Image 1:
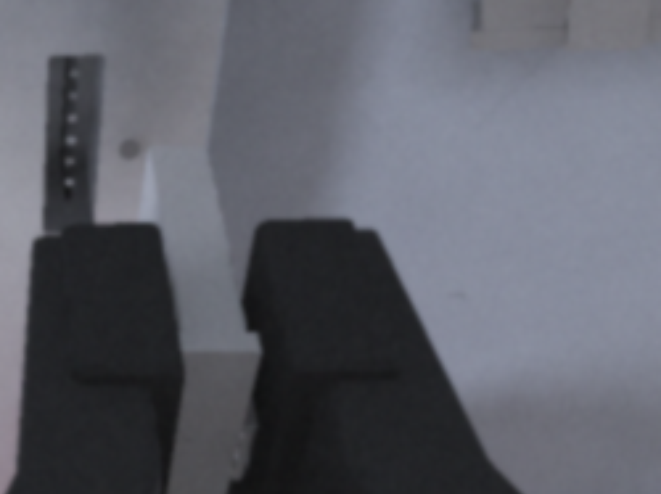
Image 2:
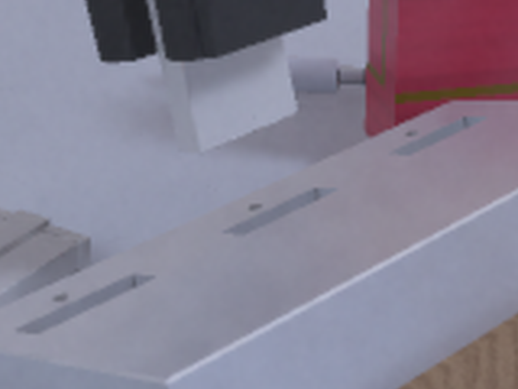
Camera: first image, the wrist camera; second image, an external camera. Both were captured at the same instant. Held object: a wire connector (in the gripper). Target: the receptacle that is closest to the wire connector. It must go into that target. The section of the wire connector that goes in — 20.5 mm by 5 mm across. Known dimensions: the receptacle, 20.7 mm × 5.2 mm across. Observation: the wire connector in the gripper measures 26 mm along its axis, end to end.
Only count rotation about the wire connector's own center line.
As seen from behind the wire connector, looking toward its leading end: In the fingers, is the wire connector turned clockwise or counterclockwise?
Clockwise
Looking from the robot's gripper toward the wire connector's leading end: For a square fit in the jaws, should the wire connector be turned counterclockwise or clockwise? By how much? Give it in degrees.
2° counterclockwise
